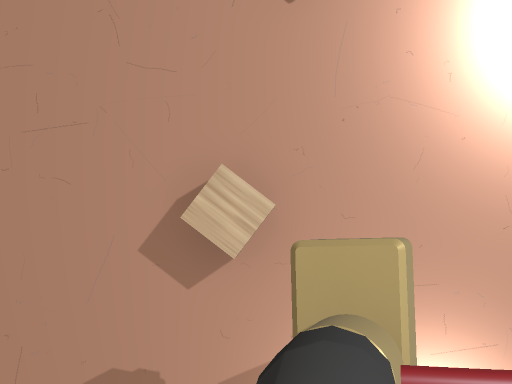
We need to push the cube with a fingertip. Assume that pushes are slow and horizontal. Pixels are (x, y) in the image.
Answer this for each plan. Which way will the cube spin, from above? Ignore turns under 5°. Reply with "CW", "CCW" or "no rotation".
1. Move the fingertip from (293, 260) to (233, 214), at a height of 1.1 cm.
no rotation
